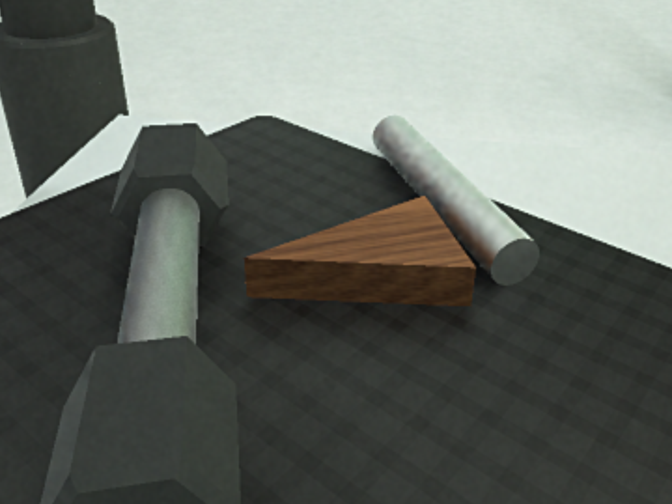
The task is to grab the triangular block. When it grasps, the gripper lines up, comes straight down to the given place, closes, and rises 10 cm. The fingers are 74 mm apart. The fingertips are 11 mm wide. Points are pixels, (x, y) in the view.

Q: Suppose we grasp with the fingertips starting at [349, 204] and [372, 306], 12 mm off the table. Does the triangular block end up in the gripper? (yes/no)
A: yes
